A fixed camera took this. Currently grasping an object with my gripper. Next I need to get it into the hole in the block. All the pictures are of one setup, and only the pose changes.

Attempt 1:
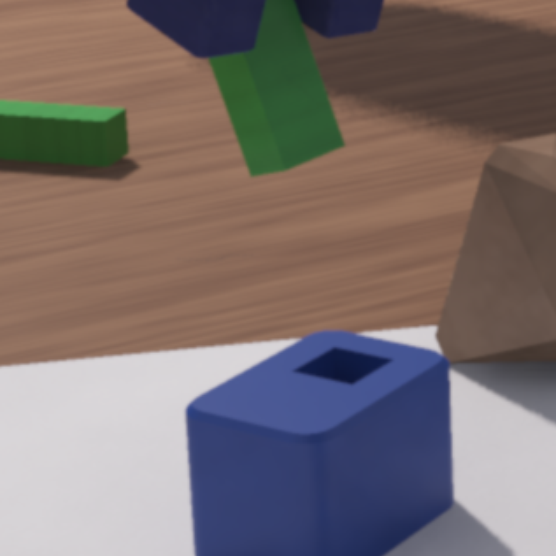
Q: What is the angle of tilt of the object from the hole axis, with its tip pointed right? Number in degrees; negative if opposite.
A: 17
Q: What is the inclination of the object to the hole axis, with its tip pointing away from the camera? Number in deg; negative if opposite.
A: -11
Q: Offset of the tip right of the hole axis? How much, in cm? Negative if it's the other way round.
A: -0.47
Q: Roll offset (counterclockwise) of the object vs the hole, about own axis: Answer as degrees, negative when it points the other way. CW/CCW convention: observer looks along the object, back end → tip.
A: -21
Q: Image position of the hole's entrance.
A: [343, 365]
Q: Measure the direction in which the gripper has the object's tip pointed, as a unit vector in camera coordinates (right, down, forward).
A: [0.33, 0.94, 0.08]
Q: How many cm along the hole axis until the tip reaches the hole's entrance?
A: 2.89 cm

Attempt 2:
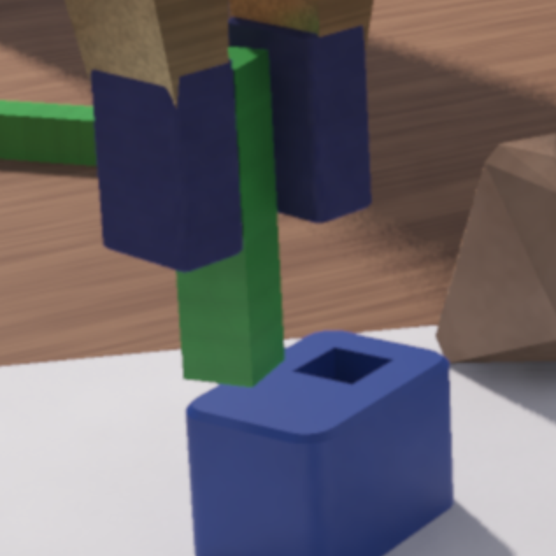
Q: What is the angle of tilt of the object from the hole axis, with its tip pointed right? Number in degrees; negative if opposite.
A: 0
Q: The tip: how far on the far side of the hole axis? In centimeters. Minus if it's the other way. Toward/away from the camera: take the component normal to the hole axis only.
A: -1.83
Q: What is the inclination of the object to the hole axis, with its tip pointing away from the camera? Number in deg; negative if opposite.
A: 0
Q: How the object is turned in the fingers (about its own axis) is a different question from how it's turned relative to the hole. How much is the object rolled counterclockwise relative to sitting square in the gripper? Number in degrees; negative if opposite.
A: 22
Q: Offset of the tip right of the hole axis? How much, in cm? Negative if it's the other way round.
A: -1.41
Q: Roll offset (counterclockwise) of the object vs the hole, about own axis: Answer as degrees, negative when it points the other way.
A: 12
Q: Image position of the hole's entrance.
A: [343, 365]
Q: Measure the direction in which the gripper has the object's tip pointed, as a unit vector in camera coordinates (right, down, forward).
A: [0.02, 0.97, 0.25]
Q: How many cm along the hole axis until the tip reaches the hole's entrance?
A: 0.78 cm

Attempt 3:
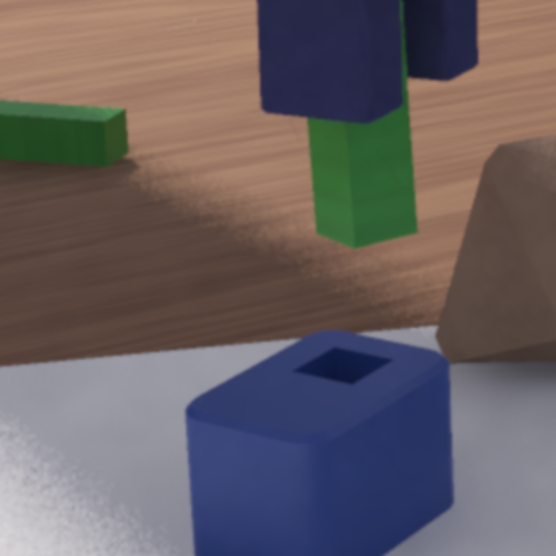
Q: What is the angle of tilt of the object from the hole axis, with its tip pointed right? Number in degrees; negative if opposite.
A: 2
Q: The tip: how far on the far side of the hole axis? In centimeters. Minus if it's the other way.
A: -0.66
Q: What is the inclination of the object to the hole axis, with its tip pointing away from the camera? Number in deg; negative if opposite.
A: -2
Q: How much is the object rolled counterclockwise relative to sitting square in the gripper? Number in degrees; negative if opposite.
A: -30
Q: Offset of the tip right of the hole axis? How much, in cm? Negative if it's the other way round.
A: 0.39
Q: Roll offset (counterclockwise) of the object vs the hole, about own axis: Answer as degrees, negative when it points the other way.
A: -23
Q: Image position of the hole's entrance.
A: [343, 365]
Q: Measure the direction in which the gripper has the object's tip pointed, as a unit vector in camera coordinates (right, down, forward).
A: [0.06, 0.97, 0.22]
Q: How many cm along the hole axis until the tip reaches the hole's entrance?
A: 2.08 cm

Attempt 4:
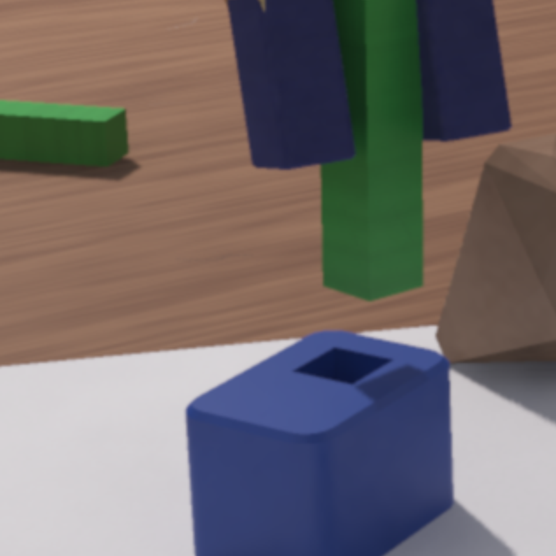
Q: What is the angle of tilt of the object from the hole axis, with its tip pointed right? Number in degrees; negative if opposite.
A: -2
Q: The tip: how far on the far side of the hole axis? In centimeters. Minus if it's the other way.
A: 0.13
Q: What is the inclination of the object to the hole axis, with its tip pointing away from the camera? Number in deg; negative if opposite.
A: -3
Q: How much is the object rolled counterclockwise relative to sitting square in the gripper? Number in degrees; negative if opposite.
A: 20
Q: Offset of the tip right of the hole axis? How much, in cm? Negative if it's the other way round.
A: 0.45
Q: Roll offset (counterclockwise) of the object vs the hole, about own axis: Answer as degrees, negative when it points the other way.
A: -14
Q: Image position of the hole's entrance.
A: [343, 365]
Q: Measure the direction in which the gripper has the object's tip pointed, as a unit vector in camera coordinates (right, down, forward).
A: [0.00, 0.98, 0.21]
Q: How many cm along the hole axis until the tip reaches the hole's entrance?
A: 1.06 cm

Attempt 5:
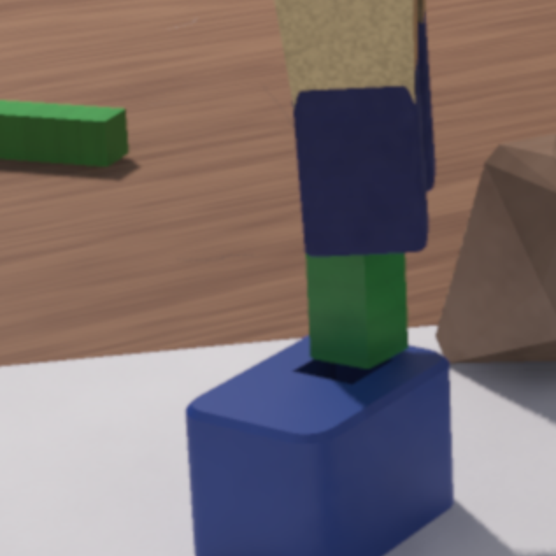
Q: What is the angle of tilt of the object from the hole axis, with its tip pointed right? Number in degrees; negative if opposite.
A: 0
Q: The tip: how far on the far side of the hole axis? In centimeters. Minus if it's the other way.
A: 0.29
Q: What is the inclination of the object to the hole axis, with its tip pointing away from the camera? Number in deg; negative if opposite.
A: -3
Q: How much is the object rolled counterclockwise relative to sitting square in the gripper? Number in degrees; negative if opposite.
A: -31
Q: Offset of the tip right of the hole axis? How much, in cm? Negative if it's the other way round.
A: 0.23
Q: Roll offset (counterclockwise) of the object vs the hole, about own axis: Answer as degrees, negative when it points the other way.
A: 0
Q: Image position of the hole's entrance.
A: [343, 365]
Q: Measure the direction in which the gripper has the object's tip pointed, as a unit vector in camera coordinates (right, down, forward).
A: [0.03, 0.98, 0.20]
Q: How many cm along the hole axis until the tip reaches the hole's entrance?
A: 0.05 cm
